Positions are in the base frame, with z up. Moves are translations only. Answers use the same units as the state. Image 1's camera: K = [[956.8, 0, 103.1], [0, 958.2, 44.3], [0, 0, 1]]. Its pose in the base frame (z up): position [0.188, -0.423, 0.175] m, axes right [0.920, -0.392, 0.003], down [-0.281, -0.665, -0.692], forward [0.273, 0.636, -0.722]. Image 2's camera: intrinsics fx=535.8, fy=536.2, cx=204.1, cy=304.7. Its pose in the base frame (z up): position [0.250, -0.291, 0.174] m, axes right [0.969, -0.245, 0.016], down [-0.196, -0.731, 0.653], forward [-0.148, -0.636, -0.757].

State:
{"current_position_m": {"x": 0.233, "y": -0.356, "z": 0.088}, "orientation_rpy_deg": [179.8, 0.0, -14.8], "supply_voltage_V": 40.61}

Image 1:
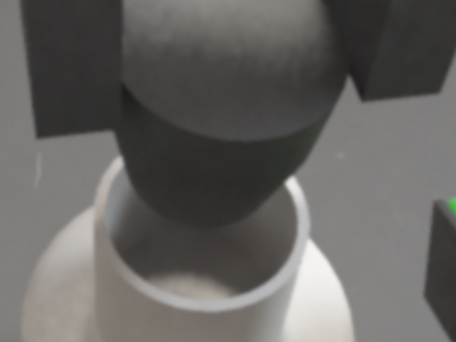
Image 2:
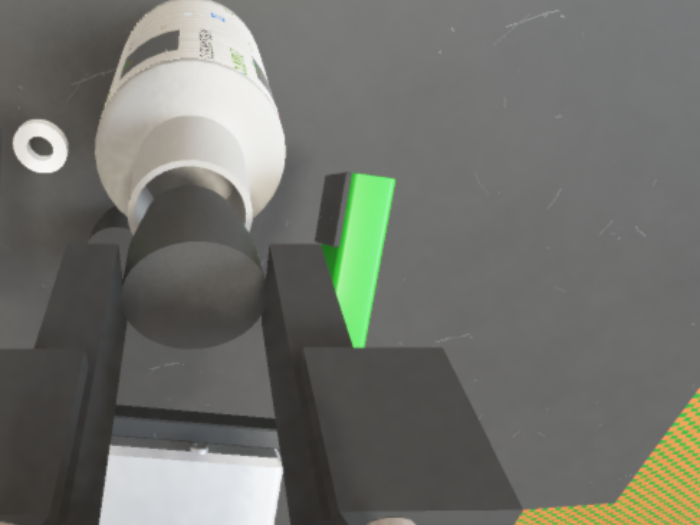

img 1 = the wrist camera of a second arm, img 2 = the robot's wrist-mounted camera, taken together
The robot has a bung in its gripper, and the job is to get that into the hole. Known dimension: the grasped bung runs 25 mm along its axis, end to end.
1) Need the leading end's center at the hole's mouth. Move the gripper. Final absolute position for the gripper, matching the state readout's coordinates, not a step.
{"x": 0.232, "y": -0.359, "z": 0.080}
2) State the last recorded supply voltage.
40.61 V
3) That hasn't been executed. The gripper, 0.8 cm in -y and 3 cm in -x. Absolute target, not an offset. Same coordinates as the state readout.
{"x": 0.203, "y": -0.364, "z": 0.088}
